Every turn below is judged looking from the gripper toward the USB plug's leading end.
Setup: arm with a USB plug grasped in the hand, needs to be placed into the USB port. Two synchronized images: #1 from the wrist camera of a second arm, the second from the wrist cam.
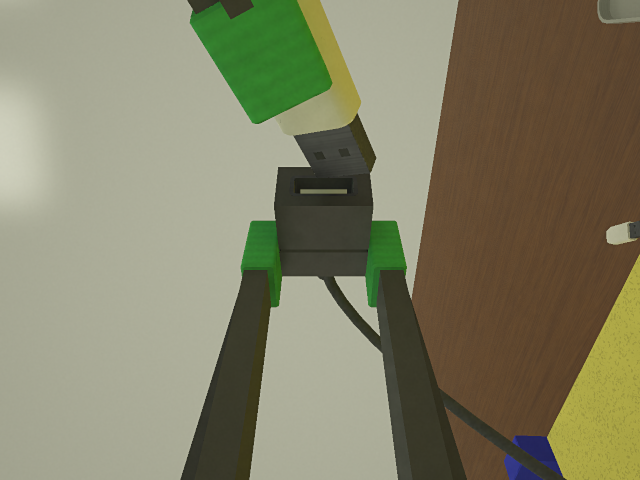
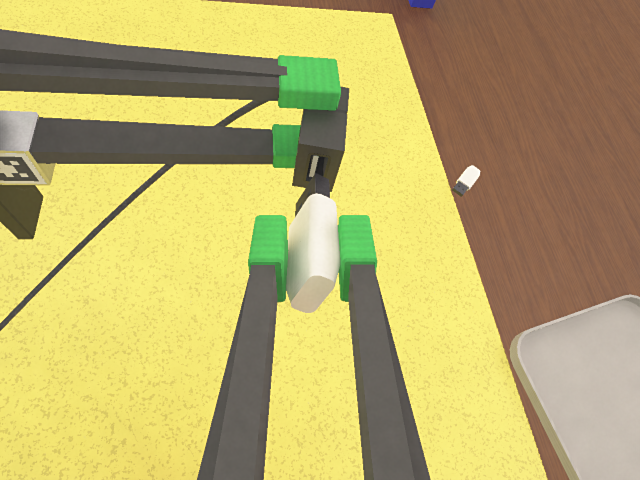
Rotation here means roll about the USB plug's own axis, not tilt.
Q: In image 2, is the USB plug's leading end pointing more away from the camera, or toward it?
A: Away
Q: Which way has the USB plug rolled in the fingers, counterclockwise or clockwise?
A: Clockwise
